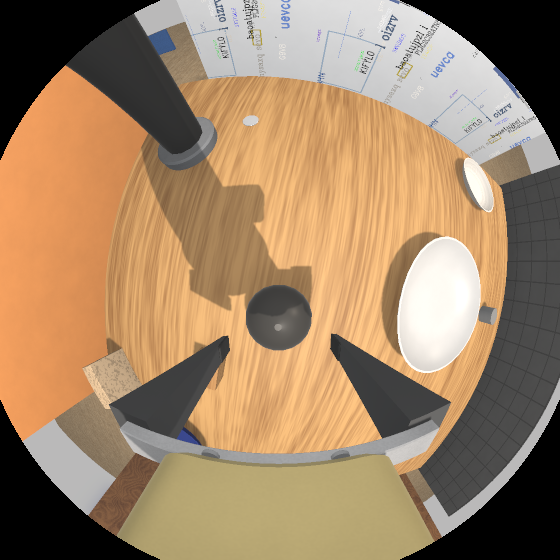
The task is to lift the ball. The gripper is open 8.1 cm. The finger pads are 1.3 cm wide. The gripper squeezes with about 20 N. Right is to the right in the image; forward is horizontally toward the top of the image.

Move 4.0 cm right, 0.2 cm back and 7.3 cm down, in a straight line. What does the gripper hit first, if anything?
The ball

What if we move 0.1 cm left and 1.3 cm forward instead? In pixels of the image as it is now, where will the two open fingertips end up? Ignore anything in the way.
[226, 327] and [330, 325]

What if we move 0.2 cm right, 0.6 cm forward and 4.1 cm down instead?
[241, 322] and [322, 321]

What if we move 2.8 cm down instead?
[236, 332] and [323, 330]

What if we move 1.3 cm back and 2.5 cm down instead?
[237, 346] and [323, 344]

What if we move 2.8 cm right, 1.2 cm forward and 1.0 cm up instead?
[262, 334] and [369, 328]

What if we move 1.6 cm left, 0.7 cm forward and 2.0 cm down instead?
[217, 326] and [307, 326]

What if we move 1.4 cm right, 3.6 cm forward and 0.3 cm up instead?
[243, 300] and [350, 297]

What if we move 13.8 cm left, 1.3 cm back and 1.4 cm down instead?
[123, 335] and [179, 343]
